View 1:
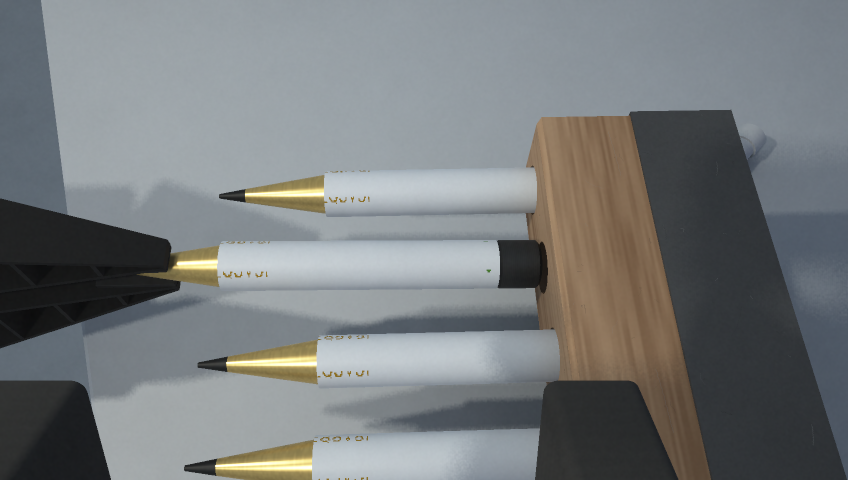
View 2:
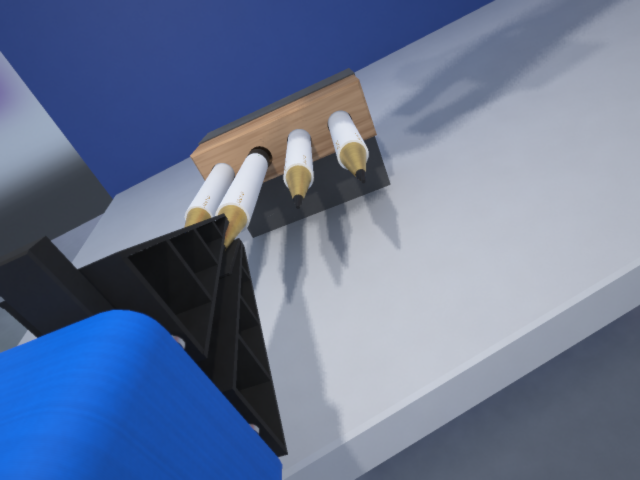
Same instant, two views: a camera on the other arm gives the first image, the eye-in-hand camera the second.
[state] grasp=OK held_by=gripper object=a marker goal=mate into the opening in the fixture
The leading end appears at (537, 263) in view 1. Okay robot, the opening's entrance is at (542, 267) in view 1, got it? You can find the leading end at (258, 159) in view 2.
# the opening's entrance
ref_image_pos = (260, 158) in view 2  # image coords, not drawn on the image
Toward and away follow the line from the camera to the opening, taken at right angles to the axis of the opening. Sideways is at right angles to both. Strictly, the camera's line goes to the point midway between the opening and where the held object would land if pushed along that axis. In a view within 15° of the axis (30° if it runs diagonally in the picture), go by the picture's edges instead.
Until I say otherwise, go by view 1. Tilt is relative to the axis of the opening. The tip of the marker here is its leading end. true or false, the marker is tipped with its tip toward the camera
false

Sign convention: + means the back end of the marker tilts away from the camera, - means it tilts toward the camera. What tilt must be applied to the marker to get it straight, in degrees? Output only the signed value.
+3

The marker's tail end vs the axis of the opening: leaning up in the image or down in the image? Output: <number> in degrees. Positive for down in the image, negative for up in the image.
-1

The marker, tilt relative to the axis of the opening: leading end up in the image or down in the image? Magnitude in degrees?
1° down

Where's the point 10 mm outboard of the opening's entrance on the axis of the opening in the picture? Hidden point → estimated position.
(514, 268)

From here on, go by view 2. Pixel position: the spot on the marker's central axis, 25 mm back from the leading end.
(254, 169)

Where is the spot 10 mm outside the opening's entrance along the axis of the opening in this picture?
(259, 162)

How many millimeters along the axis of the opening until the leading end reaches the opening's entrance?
2 mm

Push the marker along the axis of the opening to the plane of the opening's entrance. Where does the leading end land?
(258, 159)

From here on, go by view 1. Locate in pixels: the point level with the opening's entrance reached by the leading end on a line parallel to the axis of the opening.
(541, 263)

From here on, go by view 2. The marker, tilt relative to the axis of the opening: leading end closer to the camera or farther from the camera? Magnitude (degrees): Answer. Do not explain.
2° farther

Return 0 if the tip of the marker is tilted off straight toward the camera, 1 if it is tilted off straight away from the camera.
1
